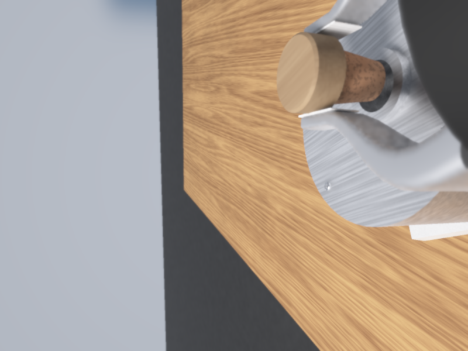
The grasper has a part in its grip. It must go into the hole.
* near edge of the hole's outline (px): [392, 88]
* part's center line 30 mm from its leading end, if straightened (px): [302, 73]
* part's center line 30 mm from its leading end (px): [303, 74]
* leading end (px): [370, 81]
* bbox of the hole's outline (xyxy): [357, 59, 393, 112]
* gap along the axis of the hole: 2.7 mm
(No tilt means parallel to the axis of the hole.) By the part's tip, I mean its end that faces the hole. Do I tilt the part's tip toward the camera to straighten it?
Yes.
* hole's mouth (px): [374, 86]
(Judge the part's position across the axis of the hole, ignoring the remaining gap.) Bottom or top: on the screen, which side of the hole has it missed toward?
top
